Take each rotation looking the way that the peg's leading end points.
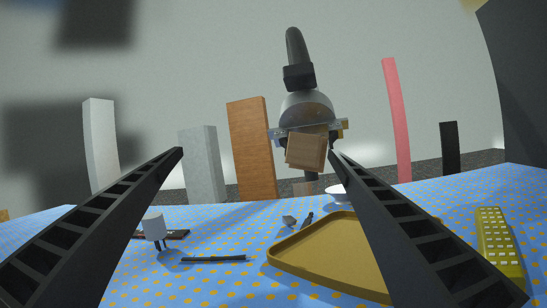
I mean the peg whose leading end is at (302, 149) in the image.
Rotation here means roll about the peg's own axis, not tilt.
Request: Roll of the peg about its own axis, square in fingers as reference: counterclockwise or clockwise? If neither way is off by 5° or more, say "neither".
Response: Counterclockwise
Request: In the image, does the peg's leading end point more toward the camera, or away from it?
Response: Toward
